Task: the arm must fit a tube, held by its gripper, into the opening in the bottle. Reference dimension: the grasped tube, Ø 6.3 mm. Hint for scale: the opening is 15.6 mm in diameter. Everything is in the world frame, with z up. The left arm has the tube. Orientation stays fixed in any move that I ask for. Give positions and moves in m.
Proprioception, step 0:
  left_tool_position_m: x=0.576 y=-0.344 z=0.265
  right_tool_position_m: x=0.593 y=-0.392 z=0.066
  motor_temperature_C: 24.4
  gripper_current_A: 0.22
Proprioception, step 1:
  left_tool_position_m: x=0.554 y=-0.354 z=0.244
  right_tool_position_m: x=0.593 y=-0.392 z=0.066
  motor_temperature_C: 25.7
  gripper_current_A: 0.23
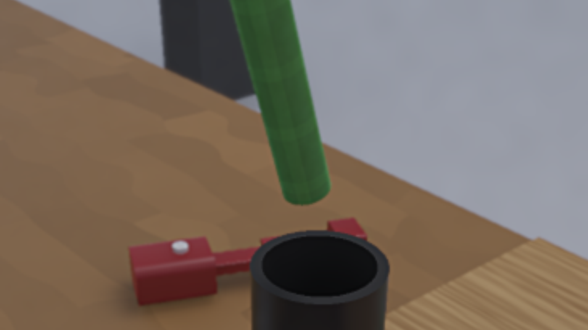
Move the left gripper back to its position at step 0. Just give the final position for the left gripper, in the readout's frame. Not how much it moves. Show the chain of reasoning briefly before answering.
Now at x=0.554 y=-0.354 z=0.244
Move by x=0.022 y=0.010 z=0.021
x: 0.554 + 0.022 = 0.576
y: -0.354 + 0.010 = -0.344
z: 0.244 + 0.021 = 0.265
So: x=0.576 y=-0.344 z=0.265

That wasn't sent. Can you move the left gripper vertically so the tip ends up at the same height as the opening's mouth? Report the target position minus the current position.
x=0.000 y=0.000 z=-0.012

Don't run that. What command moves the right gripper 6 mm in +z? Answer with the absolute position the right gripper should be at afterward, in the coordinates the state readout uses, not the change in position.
x=0.593 y=-0.392 z=0.072
